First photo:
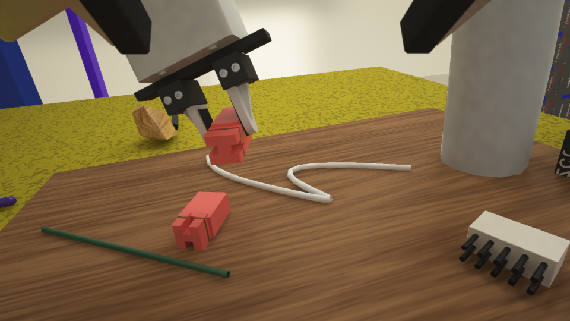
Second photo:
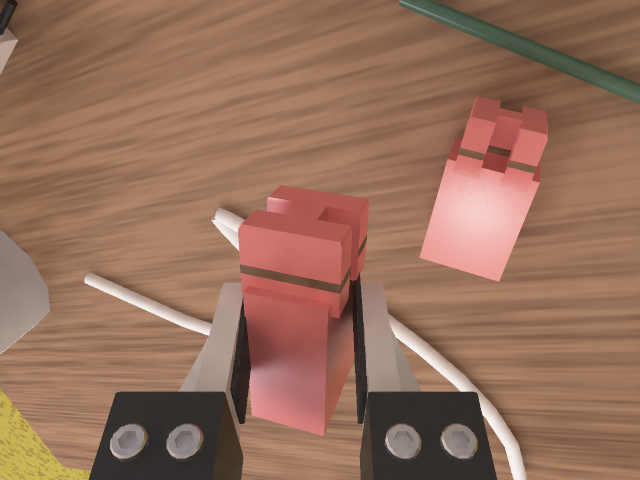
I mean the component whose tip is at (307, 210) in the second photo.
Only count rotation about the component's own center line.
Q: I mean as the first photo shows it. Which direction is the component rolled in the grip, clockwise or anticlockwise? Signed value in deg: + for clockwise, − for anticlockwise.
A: 18
